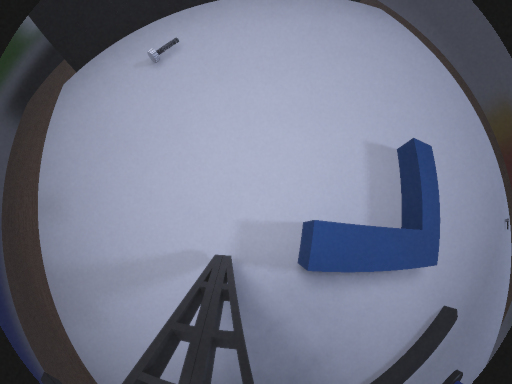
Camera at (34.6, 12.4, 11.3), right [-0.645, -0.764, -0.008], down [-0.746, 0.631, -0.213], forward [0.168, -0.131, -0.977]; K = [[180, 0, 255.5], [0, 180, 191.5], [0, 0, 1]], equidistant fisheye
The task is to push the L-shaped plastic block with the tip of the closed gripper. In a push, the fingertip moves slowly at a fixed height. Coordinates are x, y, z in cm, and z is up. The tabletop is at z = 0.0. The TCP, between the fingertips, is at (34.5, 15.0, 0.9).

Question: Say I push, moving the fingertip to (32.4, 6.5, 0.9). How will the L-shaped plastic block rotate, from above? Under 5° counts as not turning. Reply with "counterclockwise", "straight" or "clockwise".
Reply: clockwise

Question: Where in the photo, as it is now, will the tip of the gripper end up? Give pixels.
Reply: (348, 194)

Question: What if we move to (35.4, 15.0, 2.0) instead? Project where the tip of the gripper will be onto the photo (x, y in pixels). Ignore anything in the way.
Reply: (208, 249)

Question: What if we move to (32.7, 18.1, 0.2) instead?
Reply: (208, 306)
